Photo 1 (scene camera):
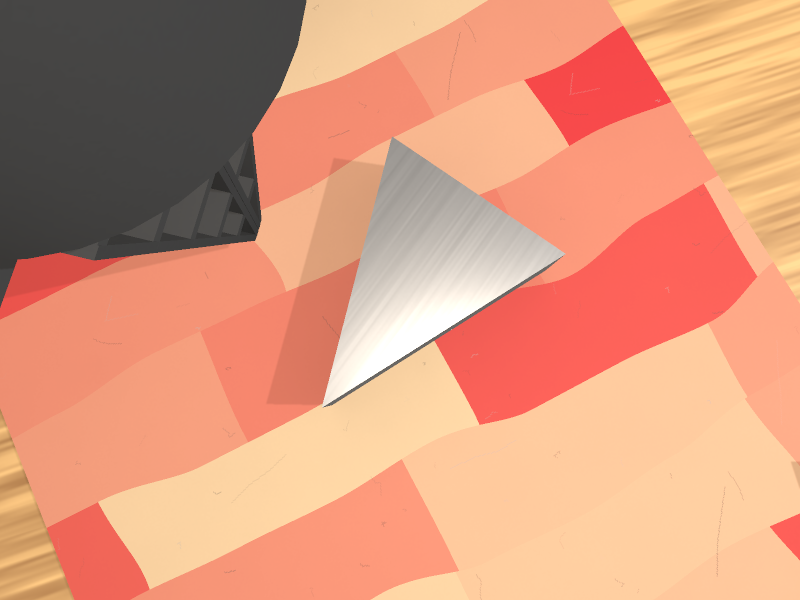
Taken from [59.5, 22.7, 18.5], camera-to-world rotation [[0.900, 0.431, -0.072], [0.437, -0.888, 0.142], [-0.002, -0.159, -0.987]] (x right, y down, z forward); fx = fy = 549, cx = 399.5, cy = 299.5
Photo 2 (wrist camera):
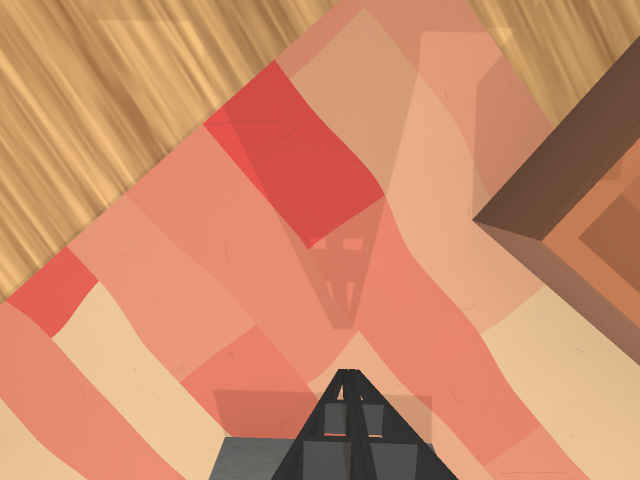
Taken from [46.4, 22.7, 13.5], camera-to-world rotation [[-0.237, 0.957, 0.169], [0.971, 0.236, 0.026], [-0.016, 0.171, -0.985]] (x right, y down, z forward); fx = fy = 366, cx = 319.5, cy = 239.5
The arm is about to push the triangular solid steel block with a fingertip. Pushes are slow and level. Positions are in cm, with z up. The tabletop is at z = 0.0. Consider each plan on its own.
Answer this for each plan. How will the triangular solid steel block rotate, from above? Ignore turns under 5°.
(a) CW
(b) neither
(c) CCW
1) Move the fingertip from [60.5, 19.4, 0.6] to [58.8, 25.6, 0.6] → a
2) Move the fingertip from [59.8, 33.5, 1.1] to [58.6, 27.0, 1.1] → b
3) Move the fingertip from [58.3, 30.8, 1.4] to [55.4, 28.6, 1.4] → c
